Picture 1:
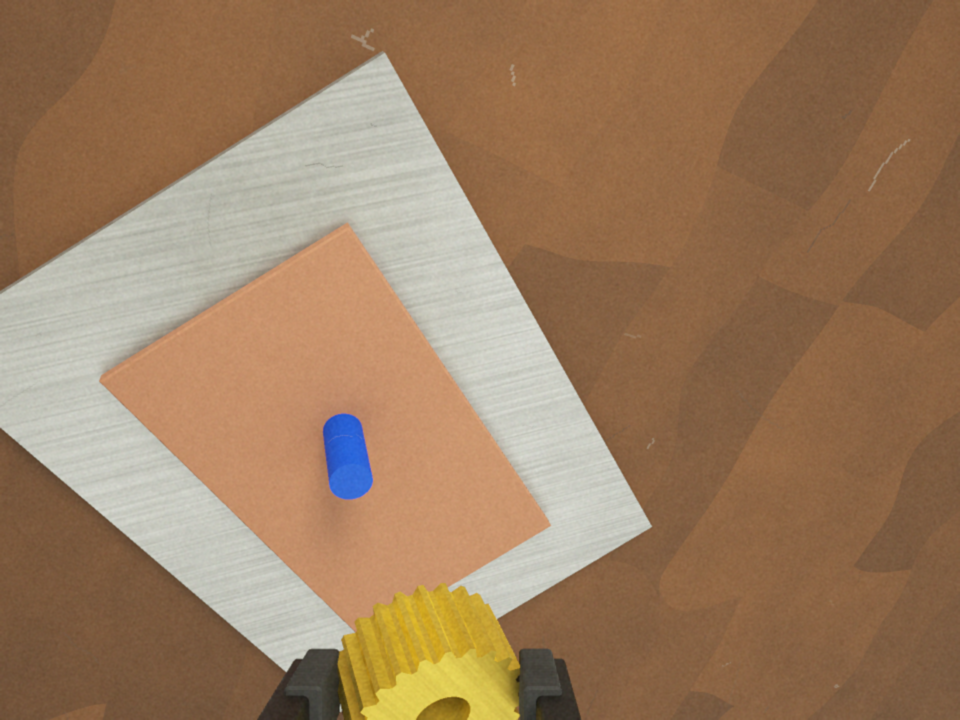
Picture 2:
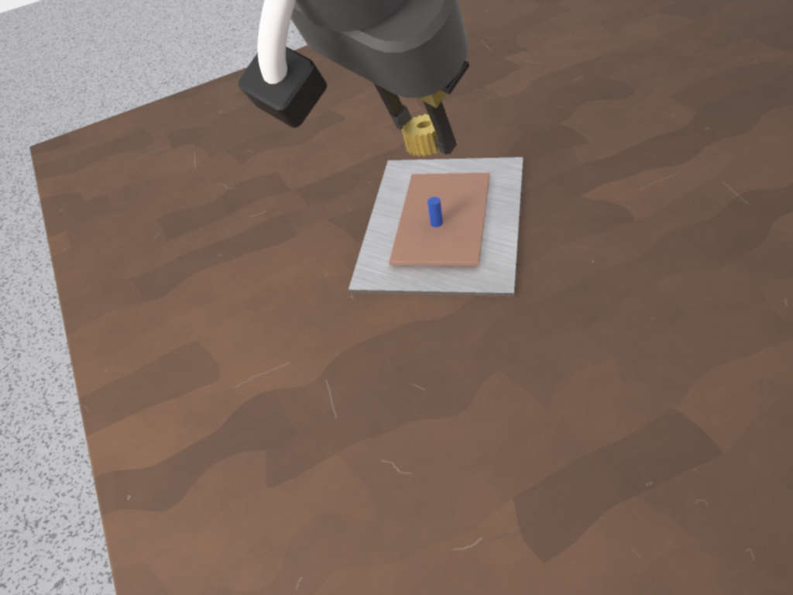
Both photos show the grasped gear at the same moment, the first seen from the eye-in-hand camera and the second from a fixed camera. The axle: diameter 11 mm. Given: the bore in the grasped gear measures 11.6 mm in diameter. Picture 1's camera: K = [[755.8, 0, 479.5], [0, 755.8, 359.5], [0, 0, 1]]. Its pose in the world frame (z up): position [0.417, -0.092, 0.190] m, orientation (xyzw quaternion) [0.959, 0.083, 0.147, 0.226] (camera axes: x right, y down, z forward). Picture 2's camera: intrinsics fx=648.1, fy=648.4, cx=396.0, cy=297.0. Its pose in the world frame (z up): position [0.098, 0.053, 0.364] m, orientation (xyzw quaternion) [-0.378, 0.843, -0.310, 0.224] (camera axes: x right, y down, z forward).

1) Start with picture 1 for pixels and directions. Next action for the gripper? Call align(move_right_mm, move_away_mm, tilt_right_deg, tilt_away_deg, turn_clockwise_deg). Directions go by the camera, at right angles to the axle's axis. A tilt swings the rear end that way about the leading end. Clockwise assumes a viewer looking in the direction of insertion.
align(-7.4, -12.6, -6, -1, 0)
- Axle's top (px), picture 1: x=351, y=482
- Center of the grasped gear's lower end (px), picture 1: x=416, y=648
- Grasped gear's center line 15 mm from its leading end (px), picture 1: x=438, y=707
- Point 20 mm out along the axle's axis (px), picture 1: x=359, y=533
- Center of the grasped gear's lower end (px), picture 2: x=428, y=144
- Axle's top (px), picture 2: x=433, y=200
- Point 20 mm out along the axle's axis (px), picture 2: x=431, y=181
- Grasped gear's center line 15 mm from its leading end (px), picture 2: x=424, y=127
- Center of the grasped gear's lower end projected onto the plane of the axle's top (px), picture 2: x=434, y=190
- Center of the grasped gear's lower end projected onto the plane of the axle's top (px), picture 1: x=386, y=513
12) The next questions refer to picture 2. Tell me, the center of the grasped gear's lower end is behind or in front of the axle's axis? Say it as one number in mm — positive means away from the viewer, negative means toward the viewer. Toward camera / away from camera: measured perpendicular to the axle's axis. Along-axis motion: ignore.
14.5
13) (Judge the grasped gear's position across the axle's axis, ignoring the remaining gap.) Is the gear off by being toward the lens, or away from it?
Away from the lens, 14.5 mm.
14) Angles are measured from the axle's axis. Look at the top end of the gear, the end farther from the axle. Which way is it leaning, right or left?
Left
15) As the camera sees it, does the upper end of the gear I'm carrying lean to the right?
No
